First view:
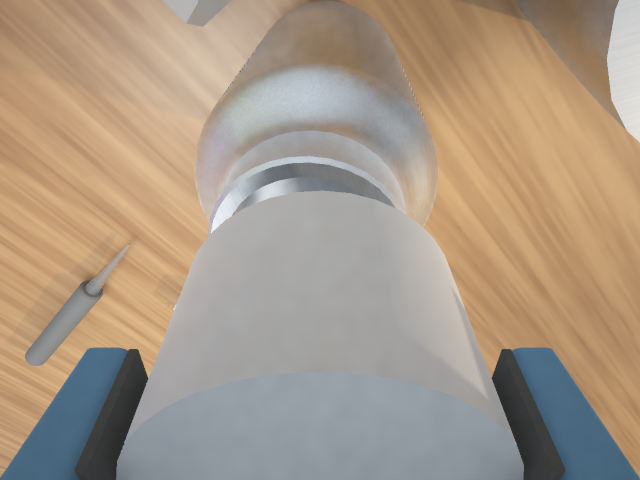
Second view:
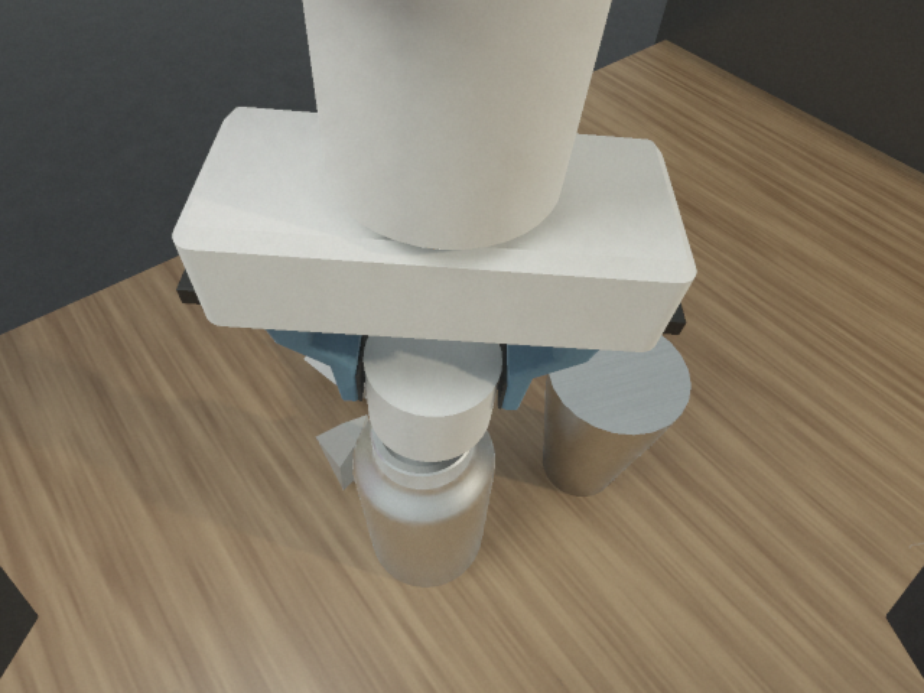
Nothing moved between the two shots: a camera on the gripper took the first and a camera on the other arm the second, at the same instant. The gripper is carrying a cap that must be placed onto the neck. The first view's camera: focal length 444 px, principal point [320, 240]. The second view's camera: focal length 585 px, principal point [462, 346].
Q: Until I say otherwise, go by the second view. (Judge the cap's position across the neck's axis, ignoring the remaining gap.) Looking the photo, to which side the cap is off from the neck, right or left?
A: Right
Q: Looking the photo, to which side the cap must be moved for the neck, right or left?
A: Left
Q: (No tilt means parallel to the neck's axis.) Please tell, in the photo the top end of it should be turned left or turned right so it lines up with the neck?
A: left
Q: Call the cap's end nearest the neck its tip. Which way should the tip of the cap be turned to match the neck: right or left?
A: Right
